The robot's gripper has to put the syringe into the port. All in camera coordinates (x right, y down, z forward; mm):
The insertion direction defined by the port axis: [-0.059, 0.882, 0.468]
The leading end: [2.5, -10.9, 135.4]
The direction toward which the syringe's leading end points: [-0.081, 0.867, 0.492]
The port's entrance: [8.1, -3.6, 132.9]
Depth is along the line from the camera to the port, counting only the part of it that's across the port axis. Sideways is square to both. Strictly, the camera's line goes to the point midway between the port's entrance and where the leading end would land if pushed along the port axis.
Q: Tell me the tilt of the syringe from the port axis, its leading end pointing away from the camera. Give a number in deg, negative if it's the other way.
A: 1.5
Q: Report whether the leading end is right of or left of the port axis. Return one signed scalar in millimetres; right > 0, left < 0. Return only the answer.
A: -6.2
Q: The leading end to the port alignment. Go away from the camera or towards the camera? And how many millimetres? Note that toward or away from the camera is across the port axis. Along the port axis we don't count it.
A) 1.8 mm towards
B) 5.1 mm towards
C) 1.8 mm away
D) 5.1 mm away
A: B
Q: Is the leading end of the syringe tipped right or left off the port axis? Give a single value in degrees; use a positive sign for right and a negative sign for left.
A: -1.4
